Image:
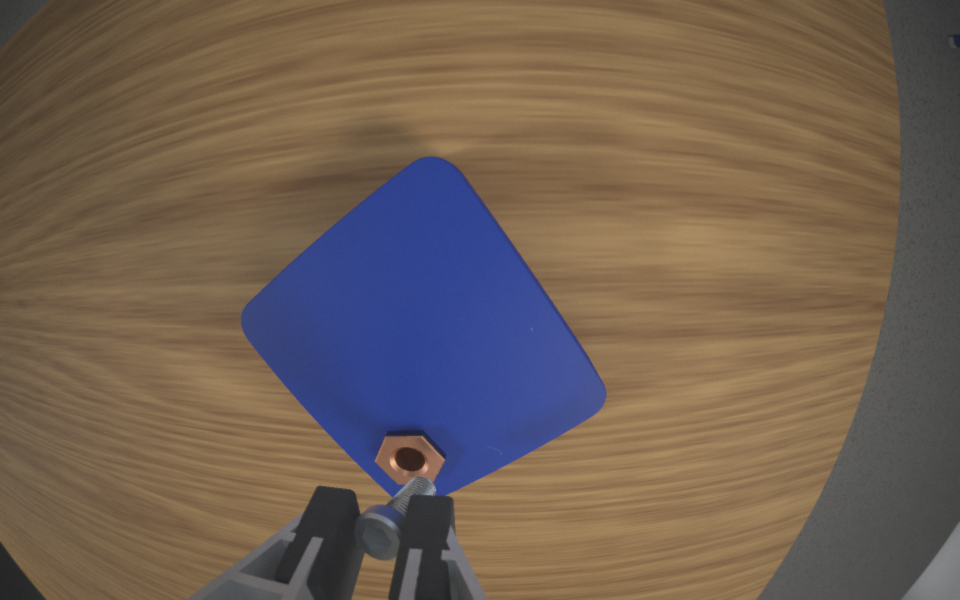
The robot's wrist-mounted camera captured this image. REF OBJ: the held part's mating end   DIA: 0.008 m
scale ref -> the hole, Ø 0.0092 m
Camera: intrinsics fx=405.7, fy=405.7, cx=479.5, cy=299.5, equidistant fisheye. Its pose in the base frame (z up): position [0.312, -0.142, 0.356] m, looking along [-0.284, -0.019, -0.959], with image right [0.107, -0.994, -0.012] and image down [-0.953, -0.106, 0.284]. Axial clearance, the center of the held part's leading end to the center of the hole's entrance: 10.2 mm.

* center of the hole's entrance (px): (409, 462)
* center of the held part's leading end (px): (422, 488)
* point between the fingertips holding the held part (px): (387, 520)
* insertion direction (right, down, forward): [0.01, -0.28, 0.96]
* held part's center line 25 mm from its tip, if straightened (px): (409, 560)
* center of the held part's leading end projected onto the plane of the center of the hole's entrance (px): (427, 465)
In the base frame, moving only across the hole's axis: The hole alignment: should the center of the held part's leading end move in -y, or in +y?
+y
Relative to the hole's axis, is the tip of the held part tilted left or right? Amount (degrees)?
right, 16 degrees
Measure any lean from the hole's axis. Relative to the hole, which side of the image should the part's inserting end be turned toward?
Left
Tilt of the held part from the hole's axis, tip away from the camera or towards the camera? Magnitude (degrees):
away, 14 degrees
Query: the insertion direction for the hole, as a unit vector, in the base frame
[0.00, 0.00, -1.00]
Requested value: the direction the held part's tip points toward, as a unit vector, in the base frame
[-0.27, -0.24, -0.93]
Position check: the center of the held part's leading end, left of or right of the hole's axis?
right
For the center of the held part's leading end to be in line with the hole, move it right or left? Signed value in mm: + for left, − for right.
5
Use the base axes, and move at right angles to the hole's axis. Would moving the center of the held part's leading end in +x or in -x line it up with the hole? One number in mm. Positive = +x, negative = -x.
0
